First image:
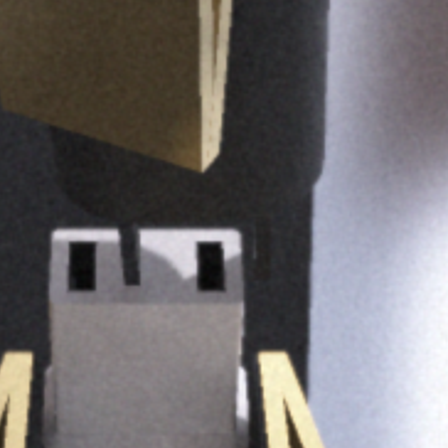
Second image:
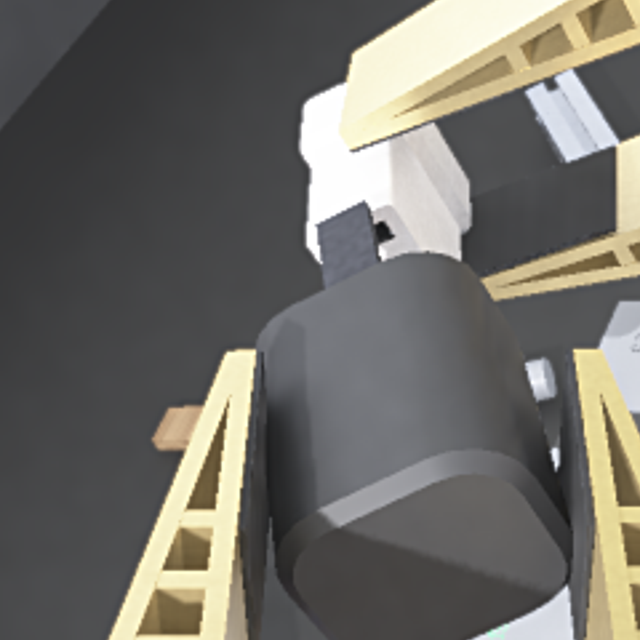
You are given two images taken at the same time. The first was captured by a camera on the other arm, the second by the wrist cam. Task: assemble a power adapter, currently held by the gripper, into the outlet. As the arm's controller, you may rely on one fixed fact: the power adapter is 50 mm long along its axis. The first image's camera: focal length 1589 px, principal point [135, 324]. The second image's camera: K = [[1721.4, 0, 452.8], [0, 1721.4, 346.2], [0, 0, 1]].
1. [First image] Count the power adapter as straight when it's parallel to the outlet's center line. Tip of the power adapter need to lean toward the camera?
Yes
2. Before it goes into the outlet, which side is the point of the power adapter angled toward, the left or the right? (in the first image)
It's angled toward the right.
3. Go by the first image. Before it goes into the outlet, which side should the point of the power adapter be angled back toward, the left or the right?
It should be angled back toward the left.
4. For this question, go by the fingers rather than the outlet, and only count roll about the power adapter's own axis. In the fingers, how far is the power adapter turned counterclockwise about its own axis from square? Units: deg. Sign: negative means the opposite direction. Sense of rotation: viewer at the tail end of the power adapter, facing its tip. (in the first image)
27
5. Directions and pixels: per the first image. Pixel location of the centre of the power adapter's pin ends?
[197, 261]
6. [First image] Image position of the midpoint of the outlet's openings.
[146, 266]
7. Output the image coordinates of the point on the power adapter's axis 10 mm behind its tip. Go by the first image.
[192, 189]
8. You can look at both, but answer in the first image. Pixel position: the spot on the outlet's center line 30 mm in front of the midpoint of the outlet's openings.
[147, 4]
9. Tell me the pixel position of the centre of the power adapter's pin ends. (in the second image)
[369, 253]
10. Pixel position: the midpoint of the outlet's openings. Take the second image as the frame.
[387, 281]
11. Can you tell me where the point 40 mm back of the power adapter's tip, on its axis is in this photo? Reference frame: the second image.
[417, 499]
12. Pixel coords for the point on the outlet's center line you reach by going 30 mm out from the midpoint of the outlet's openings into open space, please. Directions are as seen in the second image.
[386, 456]
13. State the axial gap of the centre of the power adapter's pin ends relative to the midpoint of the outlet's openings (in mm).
0.9 mm
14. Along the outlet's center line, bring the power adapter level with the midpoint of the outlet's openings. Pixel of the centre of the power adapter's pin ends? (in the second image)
[369, 248]
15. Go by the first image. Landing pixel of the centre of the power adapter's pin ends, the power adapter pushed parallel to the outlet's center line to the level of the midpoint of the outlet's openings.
[196, 268]
